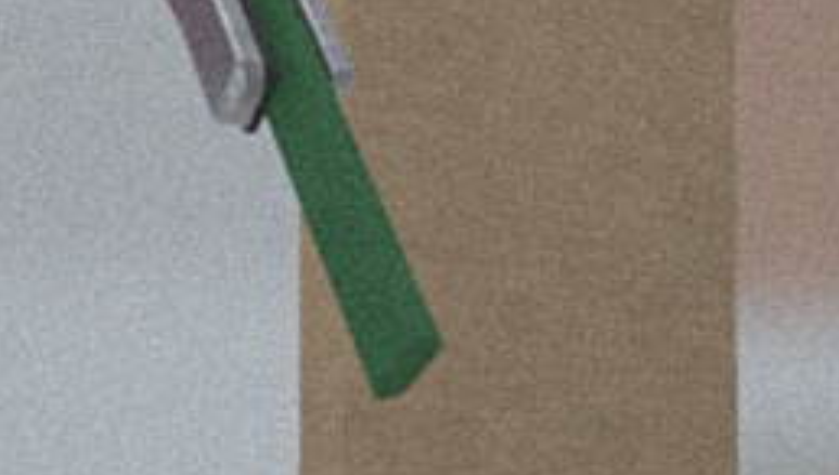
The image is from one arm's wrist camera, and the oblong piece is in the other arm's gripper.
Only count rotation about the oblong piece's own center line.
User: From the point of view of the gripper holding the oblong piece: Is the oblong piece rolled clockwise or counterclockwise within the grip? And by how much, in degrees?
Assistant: 7 deg counterclockwise
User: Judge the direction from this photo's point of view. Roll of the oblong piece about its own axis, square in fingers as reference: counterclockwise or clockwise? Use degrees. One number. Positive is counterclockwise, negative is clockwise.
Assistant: -7
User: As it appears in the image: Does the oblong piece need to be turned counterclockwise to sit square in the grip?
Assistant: Yes
